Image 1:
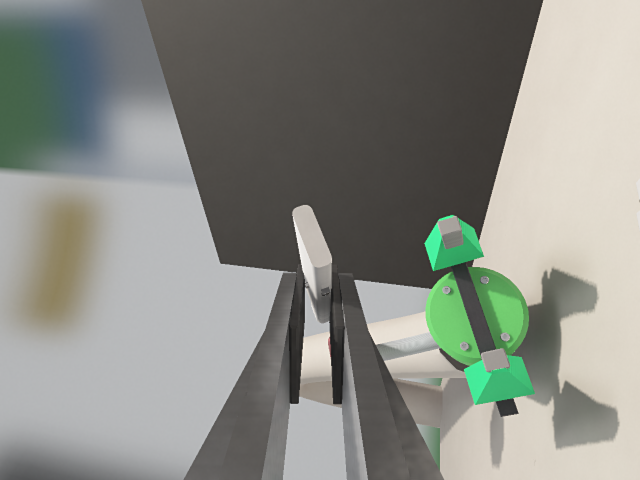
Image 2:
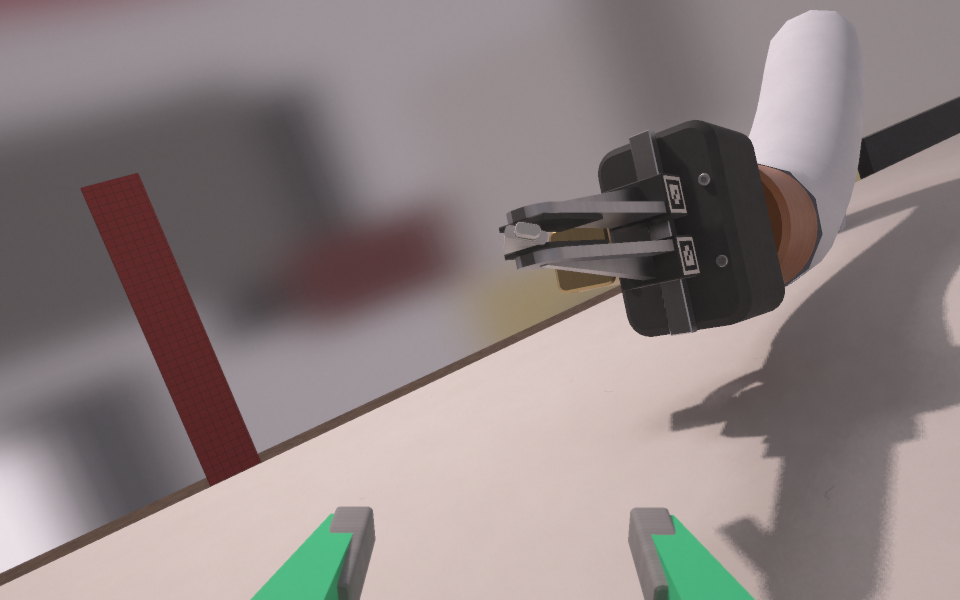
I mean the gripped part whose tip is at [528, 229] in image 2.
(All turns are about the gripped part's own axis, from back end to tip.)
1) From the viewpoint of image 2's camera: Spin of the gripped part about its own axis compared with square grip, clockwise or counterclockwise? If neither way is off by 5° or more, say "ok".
clockwise
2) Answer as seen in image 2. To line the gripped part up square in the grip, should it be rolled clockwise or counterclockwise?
counterclockwise
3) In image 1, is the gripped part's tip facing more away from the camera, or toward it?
away
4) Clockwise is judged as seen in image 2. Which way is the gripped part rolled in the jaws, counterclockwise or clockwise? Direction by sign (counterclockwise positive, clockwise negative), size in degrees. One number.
-21
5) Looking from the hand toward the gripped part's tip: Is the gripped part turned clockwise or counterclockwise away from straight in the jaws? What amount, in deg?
21° counterclockwise
